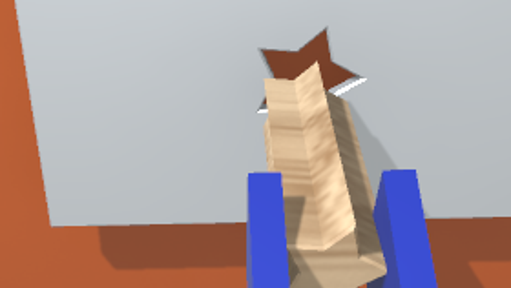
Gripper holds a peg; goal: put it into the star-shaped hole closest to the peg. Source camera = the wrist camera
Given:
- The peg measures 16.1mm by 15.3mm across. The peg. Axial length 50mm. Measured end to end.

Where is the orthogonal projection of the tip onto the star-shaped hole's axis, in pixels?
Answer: (308, 94)
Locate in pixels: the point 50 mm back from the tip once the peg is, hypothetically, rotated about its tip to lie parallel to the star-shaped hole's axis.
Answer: (332, 273)
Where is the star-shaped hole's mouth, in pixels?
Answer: (305, 80)
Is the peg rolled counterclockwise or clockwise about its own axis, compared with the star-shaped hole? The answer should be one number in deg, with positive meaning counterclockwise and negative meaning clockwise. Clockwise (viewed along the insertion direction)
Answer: 0
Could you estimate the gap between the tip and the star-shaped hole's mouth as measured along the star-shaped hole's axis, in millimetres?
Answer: 5.6 mm
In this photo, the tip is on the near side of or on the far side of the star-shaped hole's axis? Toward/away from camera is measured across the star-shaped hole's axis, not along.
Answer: far side
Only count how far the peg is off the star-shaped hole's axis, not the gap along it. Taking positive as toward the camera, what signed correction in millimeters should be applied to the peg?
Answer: +1.0 mm
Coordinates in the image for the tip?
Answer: (300, 101)
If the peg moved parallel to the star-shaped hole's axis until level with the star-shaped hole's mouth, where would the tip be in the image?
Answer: (298, 87)
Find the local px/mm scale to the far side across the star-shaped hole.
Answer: 4.8
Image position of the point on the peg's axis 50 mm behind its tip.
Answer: (332, 272)
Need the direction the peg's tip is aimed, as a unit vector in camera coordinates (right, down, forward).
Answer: [-0.03, -0.58, 0.82]
